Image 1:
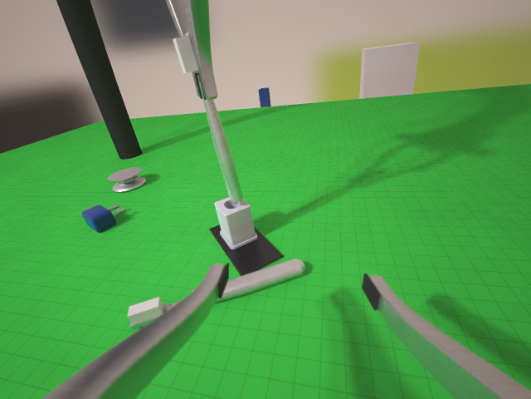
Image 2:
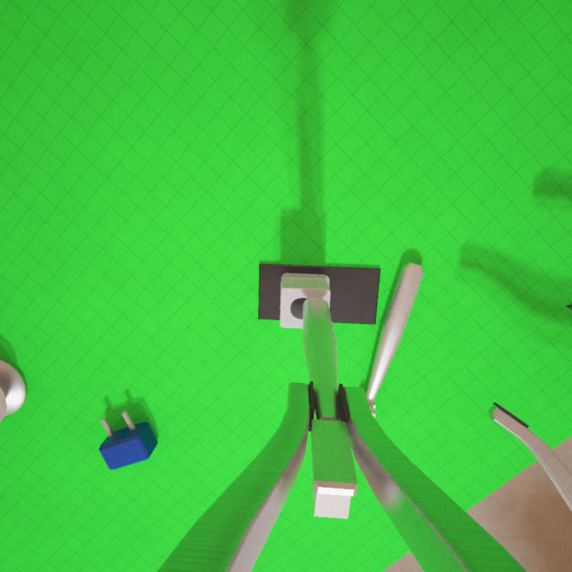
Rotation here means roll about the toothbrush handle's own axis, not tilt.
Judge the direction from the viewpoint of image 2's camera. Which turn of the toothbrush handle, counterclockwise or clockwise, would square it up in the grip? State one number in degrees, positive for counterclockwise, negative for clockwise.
0.0
